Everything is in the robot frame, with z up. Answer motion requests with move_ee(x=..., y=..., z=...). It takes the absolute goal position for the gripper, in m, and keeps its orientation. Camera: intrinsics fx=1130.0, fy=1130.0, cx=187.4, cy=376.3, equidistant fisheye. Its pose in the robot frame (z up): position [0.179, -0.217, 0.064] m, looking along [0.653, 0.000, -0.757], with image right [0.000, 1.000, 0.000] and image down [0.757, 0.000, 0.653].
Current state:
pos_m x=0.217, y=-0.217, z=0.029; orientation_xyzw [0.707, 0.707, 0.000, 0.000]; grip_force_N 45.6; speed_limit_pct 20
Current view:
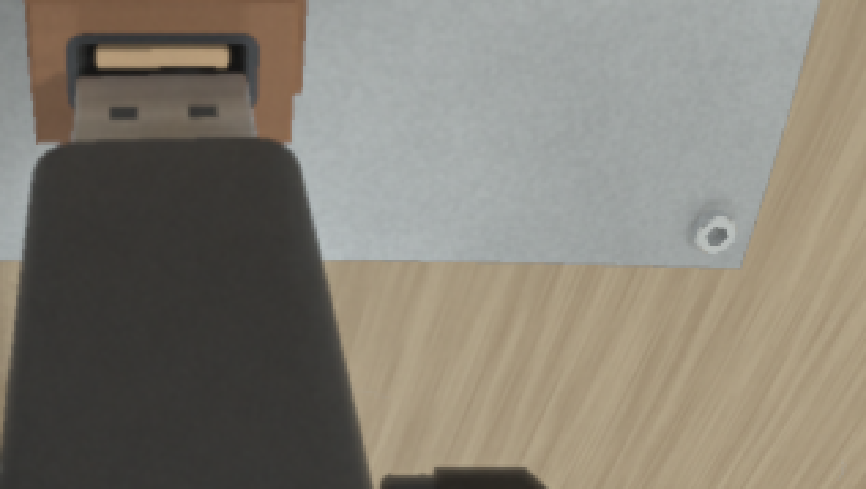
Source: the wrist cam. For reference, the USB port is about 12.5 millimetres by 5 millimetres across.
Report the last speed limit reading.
20%
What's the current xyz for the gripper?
x=0.217, y=-0.217, z=0.029
